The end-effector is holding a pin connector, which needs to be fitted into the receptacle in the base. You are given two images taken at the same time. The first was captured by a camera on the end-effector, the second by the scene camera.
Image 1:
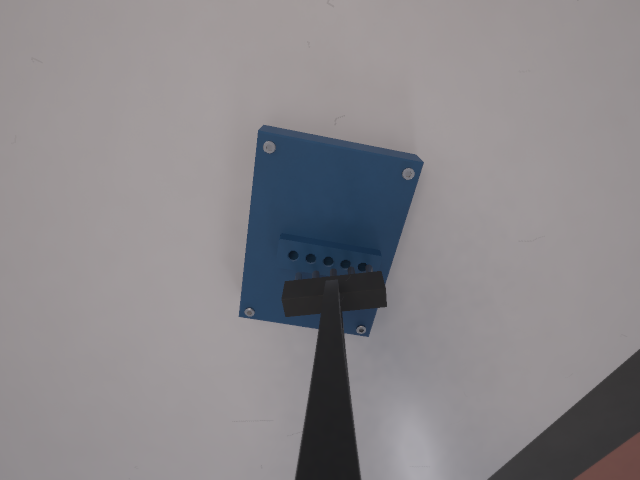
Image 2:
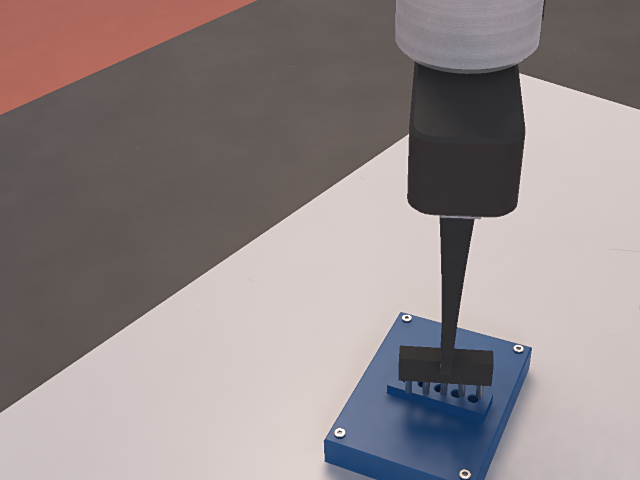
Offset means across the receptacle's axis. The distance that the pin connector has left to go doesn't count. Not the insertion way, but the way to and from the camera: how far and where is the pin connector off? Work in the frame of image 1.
4.3 mm too far from the camera
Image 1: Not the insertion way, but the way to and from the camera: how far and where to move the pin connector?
4.3 mm closer to the camera
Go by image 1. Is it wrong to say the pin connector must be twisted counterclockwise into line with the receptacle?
Yes
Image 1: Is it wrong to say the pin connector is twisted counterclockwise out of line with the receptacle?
No
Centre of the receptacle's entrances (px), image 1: (328, 261)
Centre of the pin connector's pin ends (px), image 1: (333, 271)
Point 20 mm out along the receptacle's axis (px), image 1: (328, 286)
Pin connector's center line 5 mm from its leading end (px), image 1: (333, 277)
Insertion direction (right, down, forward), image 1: [0.01, -0.45, 0.89]
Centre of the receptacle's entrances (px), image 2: (439, 388)
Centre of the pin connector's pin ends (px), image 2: (443, 393)
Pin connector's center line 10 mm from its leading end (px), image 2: (444, 377)
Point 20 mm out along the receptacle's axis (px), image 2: (441, 356)
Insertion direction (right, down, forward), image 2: [0.04, 0.80, 0.60]
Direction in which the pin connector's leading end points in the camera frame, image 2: [0.04, 0.80, 0.60]
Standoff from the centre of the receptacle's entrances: 0.0013 m
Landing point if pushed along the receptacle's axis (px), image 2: (443, 395)
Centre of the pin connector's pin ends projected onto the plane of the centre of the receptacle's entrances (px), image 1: (333, 269)
